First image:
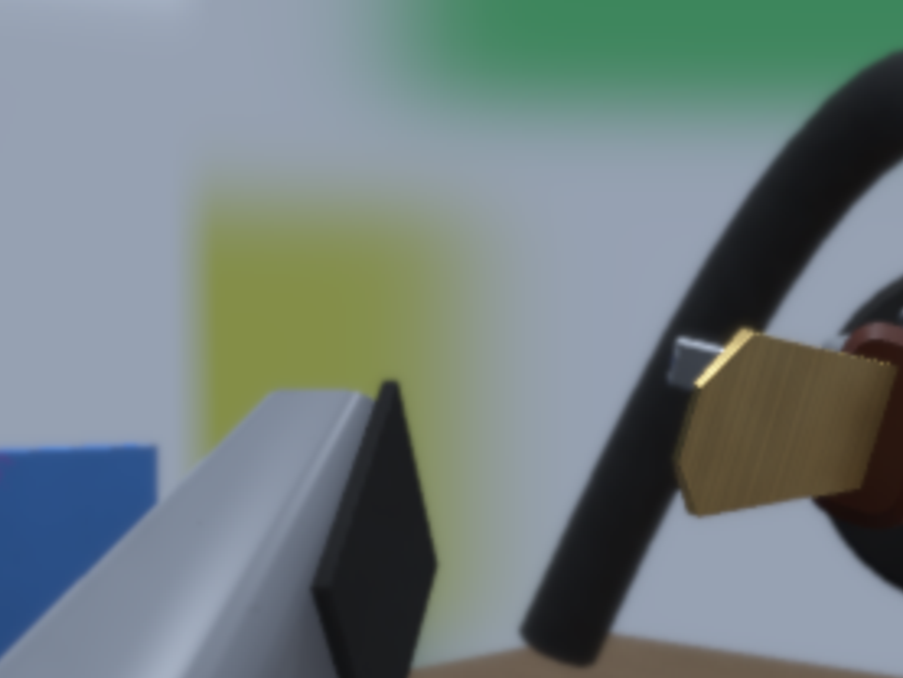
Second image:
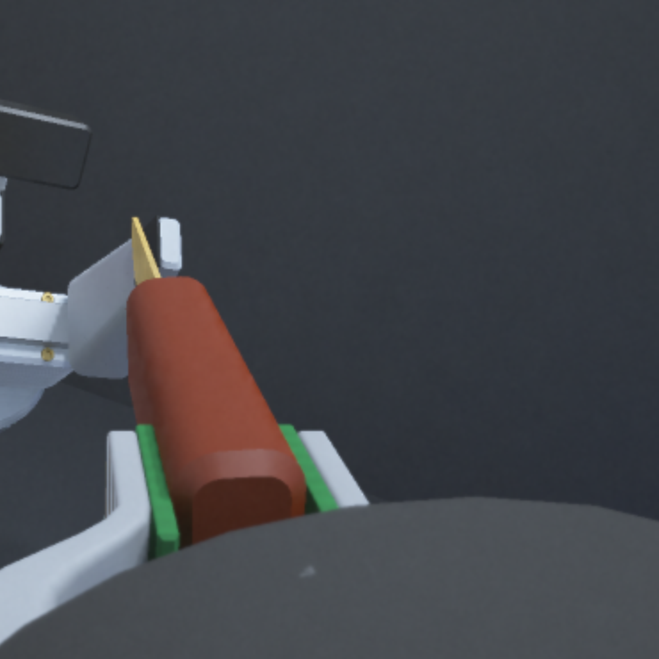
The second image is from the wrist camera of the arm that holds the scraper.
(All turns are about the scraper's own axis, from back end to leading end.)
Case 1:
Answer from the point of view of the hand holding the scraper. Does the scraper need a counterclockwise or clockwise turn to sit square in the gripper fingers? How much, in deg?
clockwise, 4°
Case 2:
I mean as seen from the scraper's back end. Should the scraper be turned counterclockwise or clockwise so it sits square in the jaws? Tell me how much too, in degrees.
clockwise, 4°
